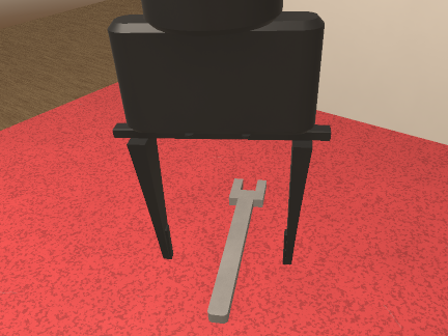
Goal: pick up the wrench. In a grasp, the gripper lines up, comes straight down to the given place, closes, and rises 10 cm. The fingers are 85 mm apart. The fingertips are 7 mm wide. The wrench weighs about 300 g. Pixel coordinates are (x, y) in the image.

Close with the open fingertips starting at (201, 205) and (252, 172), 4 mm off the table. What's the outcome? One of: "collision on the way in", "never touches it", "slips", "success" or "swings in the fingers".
slips
